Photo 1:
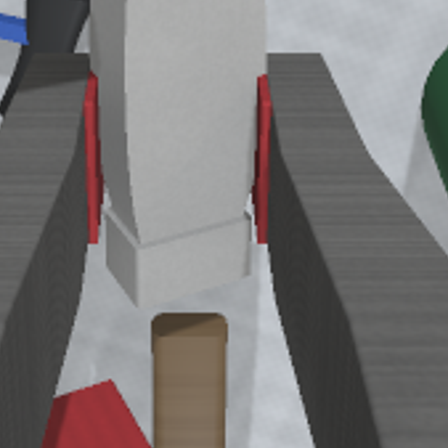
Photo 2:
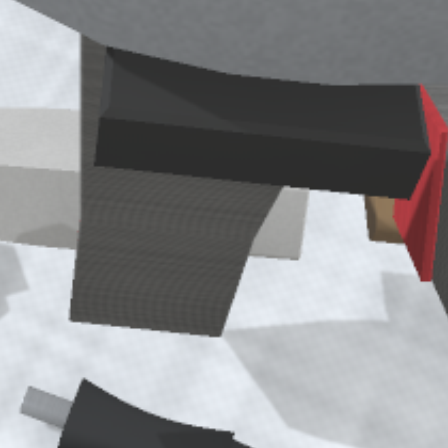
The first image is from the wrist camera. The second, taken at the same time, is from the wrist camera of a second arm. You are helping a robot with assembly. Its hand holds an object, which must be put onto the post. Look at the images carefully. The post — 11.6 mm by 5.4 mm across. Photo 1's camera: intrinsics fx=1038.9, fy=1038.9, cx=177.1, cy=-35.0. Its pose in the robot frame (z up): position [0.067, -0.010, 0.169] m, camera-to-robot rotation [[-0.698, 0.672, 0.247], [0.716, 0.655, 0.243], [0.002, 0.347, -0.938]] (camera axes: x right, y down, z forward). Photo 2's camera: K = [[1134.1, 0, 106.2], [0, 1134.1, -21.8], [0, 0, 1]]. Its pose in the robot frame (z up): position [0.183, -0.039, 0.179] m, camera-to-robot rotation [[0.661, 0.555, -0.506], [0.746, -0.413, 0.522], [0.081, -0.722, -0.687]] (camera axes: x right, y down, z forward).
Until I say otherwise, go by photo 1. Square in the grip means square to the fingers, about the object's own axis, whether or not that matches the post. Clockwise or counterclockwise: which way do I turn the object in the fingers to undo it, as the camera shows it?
clockwise

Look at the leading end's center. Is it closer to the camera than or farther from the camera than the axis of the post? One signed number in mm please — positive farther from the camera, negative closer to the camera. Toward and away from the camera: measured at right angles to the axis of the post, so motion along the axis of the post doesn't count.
-2.5

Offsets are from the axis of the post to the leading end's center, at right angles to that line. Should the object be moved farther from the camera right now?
Yes

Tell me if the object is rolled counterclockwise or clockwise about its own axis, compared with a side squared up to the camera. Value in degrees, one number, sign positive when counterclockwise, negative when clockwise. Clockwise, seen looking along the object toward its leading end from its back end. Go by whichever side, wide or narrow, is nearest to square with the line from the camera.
26

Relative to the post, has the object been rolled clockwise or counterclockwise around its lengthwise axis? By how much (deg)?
Counterclockwise, 26°

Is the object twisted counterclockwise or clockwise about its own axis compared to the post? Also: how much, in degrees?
Counterclockwise, 26°

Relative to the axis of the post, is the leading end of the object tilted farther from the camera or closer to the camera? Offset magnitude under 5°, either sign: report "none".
none

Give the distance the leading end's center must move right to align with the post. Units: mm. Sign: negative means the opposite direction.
1.7

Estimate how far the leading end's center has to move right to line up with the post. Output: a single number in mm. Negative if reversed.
1.7
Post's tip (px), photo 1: (189, 324)
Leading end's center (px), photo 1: (178, 271)
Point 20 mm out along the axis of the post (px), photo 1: (190, 212)
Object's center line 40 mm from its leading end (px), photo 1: (177, 16)
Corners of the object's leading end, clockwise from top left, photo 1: (104, 266), (213, 235), (252, 276), (138, 312)
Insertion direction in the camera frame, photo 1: [0.00, 0.94, 0.35]
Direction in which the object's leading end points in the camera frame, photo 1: [0.00, 0.95, 0.31]
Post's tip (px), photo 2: (369, 203)
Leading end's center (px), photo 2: (297, 194)
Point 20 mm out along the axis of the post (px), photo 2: (238, 189)
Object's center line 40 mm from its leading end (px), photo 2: (31, 172)
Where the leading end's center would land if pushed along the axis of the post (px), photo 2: (375, 203)
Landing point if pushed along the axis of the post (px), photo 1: (178, 335)
